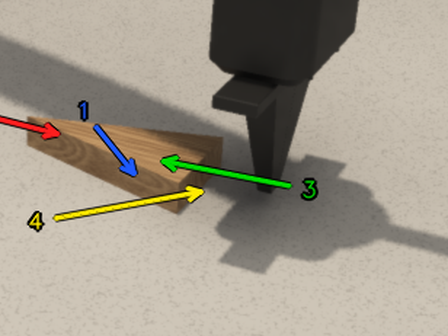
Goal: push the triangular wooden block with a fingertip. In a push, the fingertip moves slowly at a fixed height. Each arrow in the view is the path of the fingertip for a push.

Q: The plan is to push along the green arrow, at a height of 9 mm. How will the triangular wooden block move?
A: It slides along with almost no turn.
